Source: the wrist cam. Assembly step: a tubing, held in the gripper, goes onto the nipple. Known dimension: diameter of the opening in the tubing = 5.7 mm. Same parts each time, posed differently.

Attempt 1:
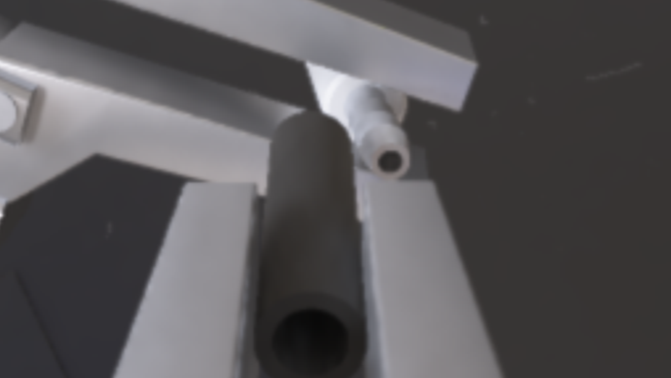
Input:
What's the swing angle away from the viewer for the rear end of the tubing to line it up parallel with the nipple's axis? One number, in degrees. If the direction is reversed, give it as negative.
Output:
2
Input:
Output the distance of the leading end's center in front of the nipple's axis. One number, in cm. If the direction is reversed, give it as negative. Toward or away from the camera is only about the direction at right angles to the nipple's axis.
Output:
0.5
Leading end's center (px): [311, 148]
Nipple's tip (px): [390, 161]
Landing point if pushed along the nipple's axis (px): [310, 145]
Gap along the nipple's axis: 0.1 cm

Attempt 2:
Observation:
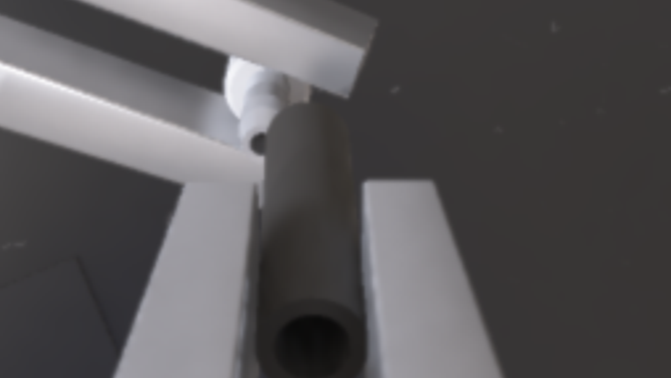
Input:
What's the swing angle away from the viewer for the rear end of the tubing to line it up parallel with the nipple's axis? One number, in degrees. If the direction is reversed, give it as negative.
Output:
-2
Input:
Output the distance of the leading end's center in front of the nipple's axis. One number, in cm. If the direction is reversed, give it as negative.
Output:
0.2
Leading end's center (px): [307, 138]
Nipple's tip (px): [262, 144]
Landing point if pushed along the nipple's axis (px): [307, 133]
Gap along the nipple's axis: 0.2 cm

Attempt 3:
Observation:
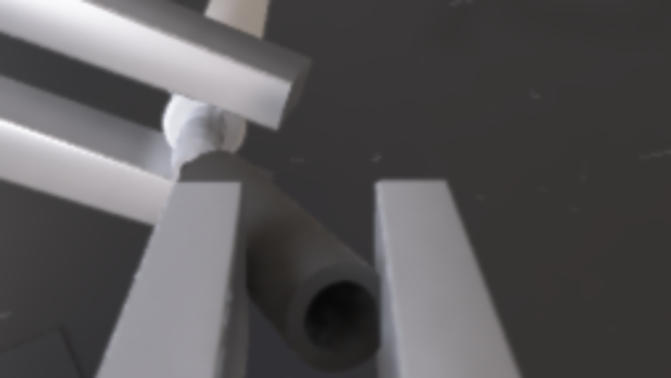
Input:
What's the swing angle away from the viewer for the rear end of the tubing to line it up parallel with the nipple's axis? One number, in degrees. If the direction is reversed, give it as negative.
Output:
10
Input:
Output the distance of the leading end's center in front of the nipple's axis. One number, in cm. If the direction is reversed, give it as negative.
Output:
0.2
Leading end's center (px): [215, 189]
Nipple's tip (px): [191, 172]
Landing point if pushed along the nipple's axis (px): [221, 163]
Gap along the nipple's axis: 0.8 cm

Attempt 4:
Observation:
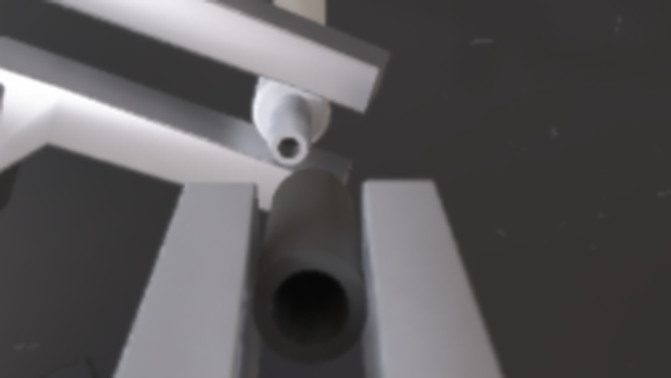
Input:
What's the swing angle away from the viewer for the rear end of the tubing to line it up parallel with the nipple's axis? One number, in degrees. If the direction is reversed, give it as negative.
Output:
8
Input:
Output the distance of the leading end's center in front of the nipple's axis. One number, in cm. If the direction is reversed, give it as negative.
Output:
-0.2
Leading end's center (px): [311, 208]
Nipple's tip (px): [289, 148]
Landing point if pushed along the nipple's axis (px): [312, 162]
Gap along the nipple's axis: 1.6 cm

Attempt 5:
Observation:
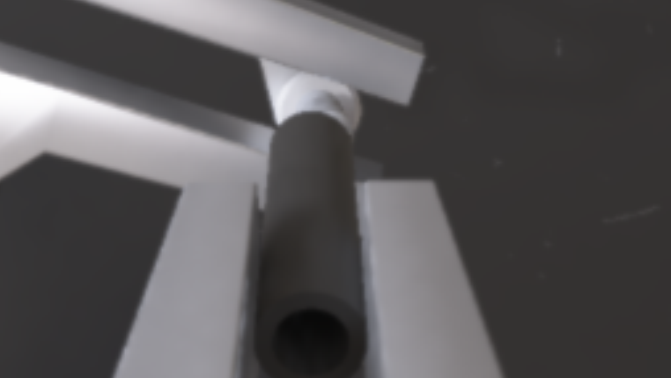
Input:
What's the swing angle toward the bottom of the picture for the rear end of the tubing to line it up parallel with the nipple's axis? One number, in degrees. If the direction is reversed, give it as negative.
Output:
-9
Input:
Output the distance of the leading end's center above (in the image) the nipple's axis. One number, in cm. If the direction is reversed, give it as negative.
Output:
0.0
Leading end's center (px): [311, 148]
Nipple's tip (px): [332, 144]
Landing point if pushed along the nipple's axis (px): [310, 146]
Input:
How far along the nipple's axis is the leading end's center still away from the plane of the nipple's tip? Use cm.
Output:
Hard to tell from nearly end-on: roughly 0 to 0.7 cm. A look from the side would help.

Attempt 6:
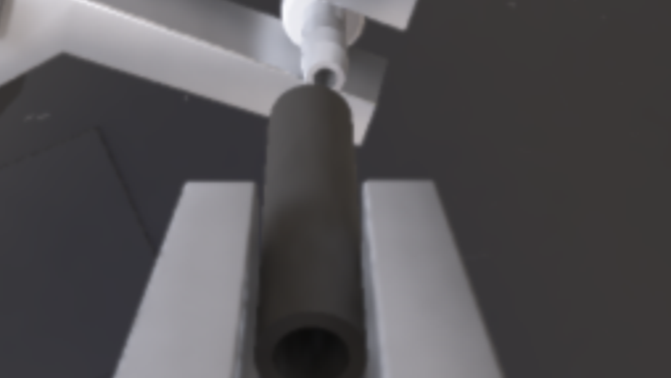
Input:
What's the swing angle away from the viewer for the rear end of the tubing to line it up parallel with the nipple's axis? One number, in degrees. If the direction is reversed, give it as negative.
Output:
0
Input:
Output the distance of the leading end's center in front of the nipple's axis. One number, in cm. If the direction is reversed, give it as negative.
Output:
0.0
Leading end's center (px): [311, 119]
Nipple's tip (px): [325, 78]
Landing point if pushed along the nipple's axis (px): [311, 78]
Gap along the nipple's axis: 0.9 cm

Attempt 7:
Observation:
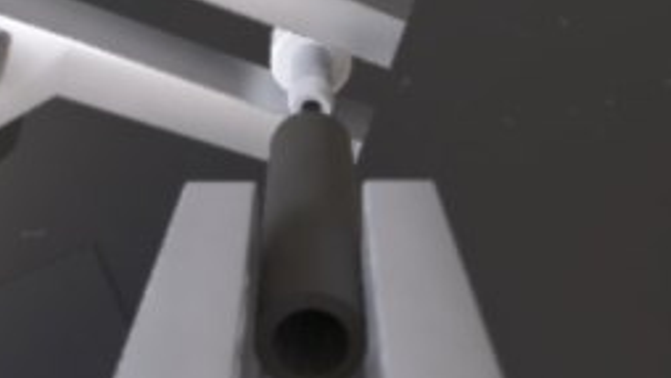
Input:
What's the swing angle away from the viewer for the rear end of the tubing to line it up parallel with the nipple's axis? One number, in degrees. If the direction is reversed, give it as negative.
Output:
0
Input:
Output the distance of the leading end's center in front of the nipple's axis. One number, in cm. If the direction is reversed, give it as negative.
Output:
0.0
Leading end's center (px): [311, 148]
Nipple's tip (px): [311, 110]
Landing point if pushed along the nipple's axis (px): [311, 110]
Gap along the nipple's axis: 1.1 cm
